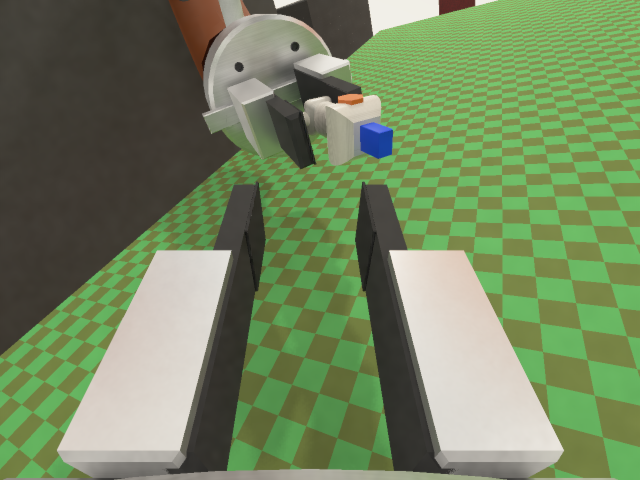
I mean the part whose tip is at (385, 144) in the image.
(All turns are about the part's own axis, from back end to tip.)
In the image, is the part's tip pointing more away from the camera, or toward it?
Toward

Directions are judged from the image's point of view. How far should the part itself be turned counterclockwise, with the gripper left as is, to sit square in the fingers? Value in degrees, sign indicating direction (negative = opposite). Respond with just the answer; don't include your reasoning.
+10

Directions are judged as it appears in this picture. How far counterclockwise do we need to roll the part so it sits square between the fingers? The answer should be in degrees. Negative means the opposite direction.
+10
